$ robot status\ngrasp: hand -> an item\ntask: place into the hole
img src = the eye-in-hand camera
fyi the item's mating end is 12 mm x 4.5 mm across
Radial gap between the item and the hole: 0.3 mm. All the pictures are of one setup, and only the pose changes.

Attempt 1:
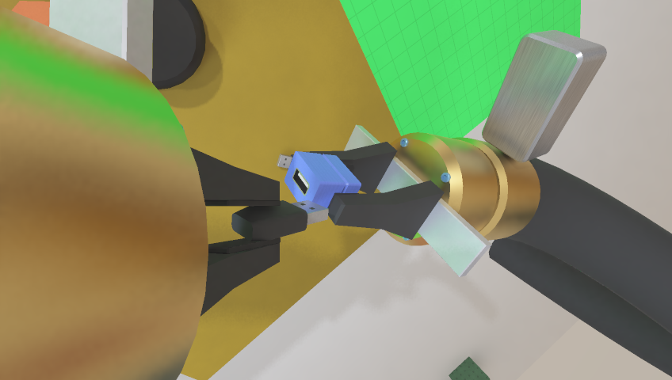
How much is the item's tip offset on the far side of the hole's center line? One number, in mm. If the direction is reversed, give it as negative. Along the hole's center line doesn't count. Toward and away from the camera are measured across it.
-14.9
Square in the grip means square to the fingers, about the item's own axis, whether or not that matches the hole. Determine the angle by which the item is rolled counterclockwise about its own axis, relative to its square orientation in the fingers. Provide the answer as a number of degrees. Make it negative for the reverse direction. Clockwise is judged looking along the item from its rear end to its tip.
-17
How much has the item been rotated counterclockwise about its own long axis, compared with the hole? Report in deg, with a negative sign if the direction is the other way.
21
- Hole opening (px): x=300, y=181
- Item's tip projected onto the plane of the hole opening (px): x=320, y=209

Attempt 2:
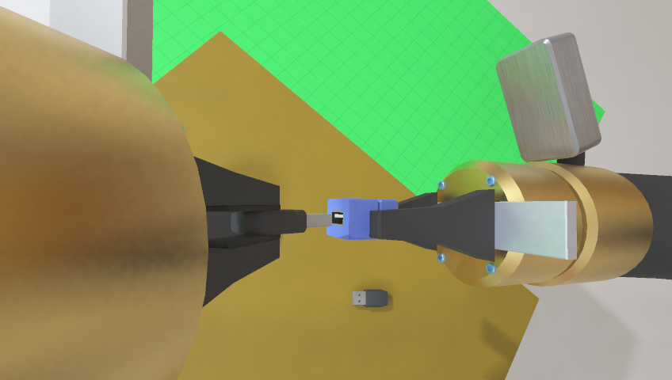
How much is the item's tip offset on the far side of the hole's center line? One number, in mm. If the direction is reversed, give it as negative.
-12.2
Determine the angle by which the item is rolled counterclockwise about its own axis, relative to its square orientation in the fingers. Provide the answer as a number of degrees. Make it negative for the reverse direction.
0
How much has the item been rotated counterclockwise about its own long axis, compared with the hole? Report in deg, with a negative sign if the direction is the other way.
0
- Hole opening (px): x=337, y=218
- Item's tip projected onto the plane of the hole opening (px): x=349, y=219

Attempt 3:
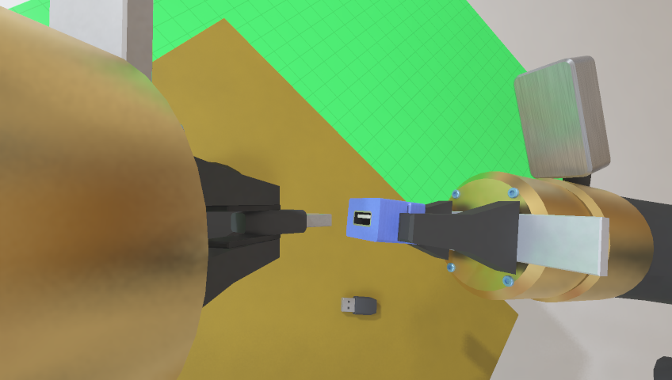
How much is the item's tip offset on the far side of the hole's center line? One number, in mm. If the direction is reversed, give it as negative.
-0.5
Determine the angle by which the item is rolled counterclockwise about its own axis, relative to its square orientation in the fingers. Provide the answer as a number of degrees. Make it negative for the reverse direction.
0
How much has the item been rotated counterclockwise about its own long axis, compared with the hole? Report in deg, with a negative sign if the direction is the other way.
1
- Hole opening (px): x=362, y=218
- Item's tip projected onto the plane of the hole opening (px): x=362, y=222

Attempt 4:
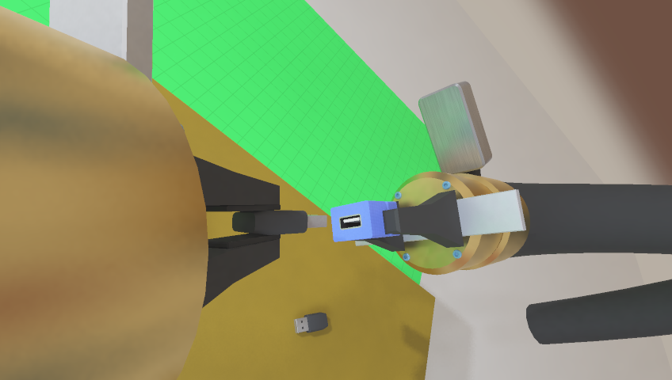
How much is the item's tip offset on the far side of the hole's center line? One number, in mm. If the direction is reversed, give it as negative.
-6.3
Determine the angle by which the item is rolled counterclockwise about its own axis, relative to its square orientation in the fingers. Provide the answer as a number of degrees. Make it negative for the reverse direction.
0
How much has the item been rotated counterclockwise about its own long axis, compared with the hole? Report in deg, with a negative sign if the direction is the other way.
-9
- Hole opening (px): x=350, y=222
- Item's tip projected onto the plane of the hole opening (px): x=360, y=219

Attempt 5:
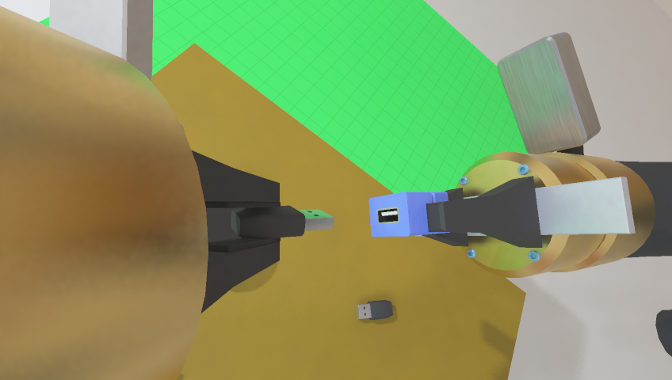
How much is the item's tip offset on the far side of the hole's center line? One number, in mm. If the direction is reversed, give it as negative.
4.1
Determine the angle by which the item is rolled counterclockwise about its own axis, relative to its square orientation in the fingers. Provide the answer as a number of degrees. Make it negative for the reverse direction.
-14
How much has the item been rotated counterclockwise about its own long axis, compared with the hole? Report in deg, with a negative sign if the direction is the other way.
-19
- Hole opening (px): x=387, y=215
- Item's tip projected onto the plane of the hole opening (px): x=381, y=216

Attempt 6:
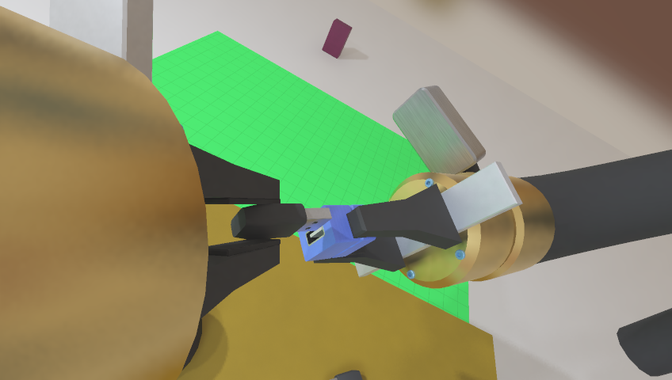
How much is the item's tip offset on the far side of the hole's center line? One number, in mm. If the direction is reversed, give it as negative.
-13.4
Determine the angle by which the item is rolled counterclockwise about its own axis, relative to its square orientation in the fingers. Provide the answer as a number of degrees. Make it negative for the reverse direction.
26
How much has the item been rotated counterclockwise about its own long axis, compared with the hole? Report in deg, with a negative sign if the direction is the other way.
0
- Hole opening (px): x=314, y=234
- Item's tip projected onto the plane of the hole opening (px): x=333, y=219

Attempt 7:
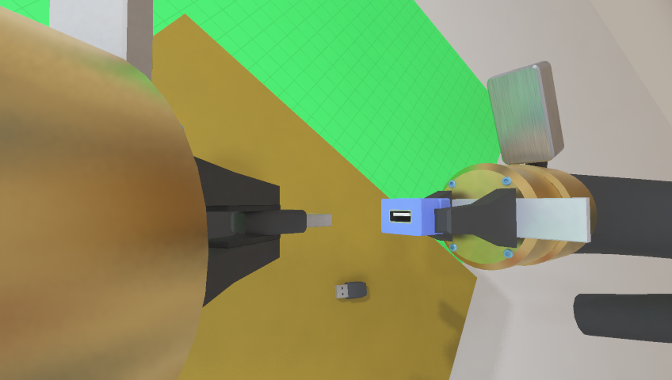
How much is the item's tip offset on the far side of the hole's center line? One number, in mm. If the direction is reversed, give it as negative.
0.0
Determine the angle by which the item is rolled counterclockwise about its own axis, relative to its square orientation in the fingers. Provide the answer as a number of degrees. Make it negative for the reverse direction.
0
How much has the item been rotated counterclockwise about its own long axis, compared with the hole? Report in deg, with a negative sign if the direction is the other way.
0
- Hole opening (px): x=400, y=216
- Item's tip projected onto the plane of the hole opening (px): x=400, y=216

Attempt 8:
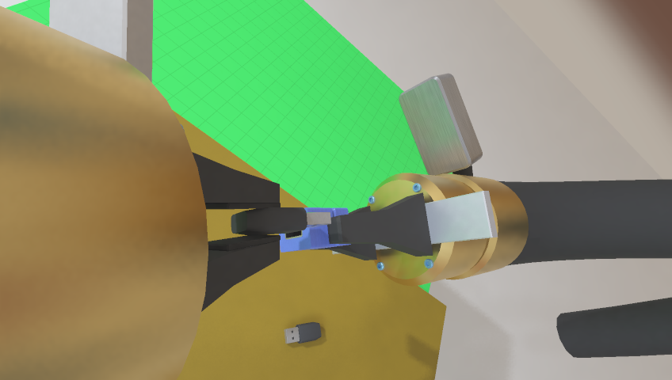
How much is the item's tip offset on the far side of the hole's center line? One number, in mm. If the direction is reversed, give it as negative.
-20.6
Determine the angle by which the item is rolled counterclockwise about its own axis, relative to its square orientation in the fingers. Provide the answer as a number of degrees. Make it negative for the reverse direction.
10
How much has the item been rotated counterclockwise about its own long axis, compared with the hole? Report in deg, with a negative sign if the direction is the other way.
-1
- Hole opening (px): x=293, y=231
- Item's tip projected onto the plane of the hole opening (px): x=321, y=220
